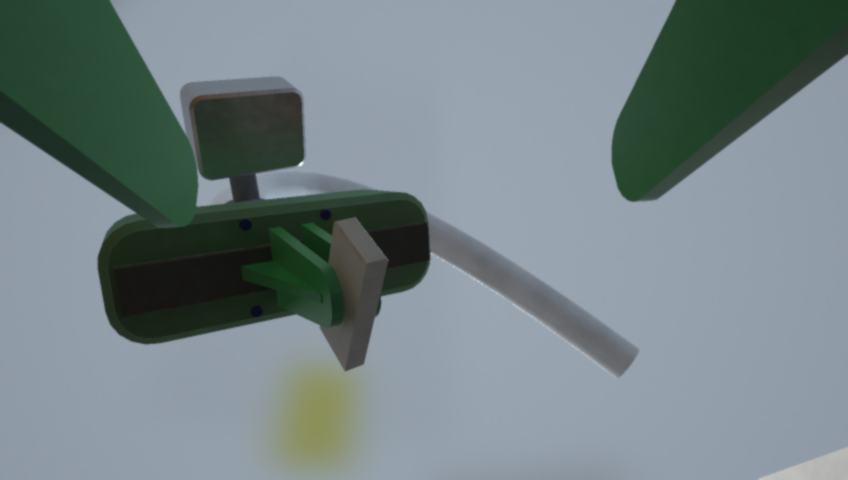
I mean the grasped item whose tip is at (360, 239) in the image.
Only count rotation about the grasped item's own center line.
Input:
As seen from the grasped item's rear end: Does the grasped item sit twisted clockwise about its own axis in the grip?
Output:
Yes
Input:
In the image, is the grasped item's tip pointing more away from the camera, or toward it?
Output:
Toward
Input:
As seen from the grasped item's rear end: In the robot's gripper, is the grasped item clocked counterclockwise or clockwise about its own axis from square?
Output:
Clockwise
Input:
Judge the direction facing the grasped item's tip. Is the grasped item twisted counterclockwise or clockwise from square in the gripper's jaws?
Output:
Counterclockwise
